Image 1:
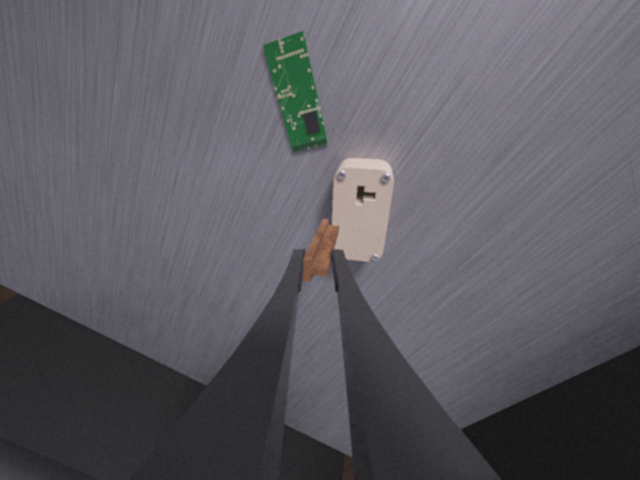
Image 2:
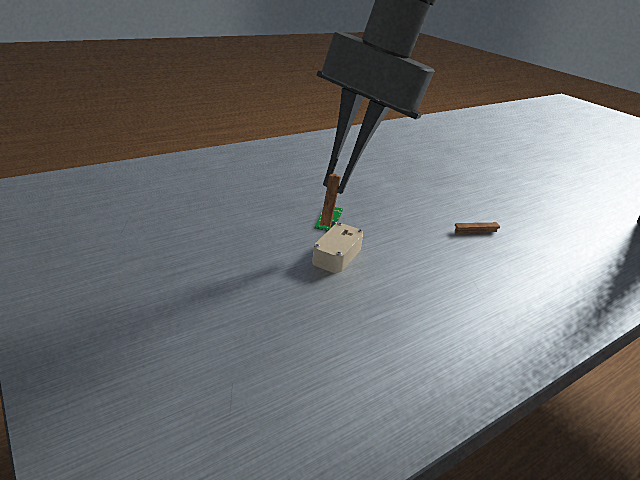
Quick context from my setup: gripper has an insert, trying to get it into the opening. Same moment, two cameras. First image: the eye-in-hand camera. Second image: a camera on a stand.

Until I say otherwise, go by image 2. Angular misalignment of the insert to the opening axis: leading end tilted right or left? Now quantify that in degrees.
left, 4.6 degrees

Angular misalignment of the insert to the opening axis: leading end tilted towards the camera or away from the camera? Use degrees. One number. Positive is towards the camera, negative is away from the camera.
7.0

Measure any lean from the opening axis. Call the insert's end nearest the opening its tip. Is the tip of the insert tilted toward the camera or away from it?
toward

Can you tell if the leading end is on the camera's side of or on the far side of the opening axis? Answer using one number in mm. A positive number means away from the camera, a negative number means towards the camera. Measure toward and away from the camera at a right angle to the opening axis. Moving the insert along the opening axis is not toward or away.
-10.0
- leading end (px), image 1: (331, 227)
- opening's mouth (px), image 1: (365, 195)
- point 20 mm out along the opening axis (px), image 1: (364, 207)
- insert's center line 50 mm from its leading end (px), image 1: (319, 258)
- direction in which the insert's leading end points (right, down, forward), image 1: [0.16, -0.37, 0.92]
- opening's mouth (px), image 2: (347, 233)
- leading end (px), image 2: (326, 225)
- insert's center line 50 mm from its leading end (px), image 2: (333, 186)
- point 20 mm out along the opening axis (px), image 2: (348, 219)
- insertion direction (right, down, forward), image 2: [-0.08, 0.84, 0.53]
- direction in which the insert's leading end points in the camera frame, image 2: [-0.17, 0.89, 0.43]
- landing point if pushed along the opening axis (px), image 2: (325, 234)
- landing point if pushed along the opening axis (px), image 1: (333, 218)

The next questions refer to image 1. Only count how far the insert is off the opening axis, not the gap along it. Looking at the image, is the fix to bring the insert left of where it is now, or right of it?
The fix is to bring it right.

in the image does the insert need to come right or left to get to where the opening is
right
